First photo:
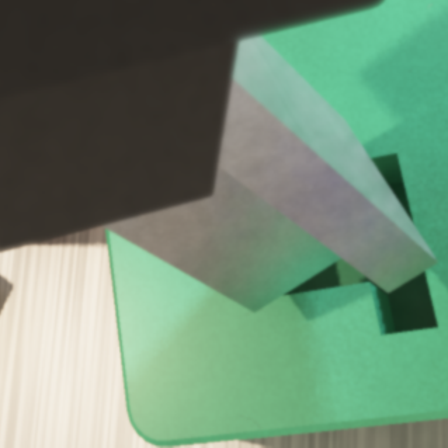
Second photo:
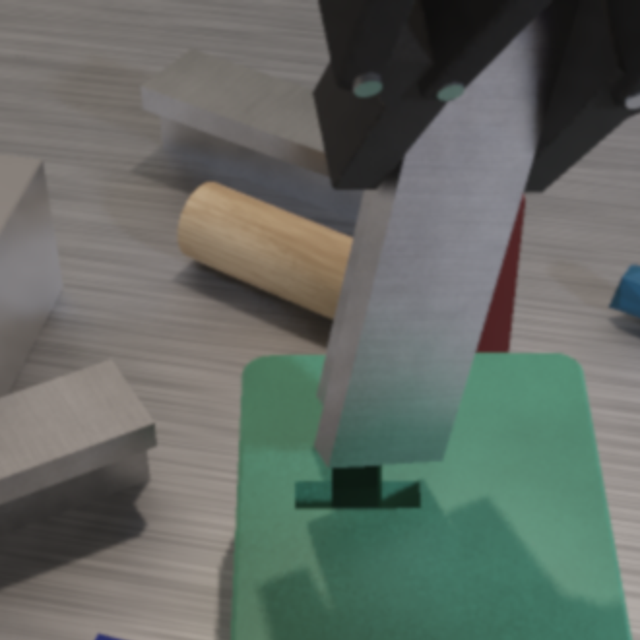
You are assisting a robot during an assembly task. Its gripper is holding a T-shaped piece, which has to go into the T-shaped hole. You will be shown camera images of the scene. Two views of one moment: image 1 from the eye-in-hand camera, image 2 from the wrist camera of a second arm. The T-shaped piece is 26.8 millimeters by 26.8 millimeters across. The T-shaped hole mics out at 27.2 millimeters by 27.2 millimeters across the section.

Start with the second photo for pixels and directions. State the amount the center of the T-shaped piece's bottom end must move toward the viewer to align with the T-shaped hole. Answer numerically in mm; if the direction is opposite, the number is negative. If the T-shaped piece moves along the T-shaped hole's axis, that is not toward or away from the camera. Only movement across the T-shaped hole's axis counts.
0
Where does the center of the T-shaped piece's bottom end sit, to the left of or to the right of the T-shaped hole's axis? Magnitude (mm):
1 mm right
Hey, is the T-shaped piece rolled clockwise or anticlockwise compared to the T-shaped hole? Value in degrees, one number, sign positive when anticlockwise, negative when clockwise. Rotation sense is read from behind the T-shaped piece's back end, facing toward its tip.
+20
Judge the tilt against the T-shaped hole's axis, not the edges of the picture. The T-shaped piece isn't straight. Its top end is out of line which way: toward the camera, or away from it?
away
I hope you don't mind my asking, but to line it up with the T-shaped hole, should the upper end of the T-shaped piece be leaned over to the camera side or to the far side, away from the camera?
Camera side
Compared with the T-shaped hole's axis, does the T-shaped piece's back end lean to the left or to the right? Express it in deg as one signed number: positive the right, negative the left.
+11
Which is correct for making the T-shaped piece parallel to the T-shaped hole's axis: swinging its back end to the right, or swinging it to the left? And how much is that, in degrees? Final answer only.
11 degrees left
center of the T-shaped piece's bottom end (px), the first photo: x=312, y=236
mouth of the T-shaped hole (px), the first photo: x=328, y=252
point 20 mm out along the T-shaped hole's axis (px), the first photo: x=302, y=232
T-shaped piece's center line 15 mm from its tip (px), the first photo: x=267, y=202
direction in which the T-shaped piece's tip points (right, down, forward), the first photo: [0.60, 0.43, 0.68]
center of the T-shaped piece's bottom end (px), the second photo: x=361, y=428
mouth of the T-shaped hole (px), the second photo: x=356, y=464
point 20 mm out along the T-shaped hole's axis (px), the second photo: x=357, y=396
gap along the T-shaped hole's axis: 10 mm
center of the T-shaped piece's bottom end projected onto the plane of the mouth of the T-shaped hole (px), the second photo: x=360, y=463
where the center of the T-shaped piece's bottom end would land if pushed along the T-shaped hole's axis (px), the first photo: x=325, y=246
